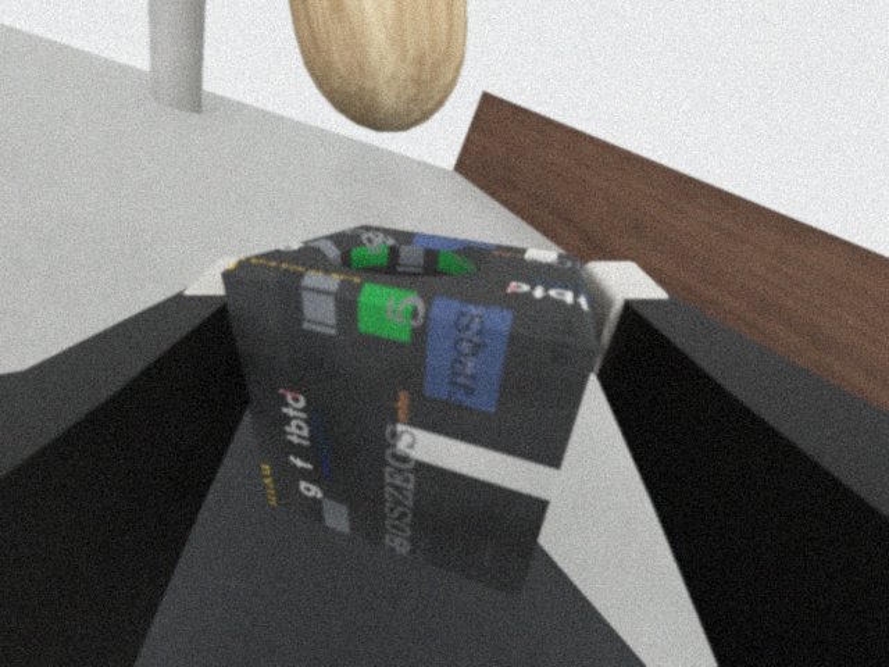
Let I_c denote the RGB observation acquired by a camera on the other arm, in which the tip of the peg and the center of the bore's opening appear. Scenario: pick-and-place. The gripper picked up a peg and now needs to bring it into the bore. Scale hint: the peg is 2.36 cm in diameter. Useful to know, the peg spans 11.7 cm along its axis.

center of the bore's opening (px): [406, 250]
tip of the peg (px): [392, 131]
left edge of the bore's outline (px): [332, 246]
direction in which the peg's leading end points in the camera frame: [0.04, 0.89, 0.45]
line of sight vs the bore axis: 76°
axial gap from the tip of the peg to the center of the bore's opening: 18 mm
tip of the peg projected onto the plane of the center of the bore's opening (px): [391, 248]
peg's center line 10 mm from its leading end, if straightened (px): [393, 50]
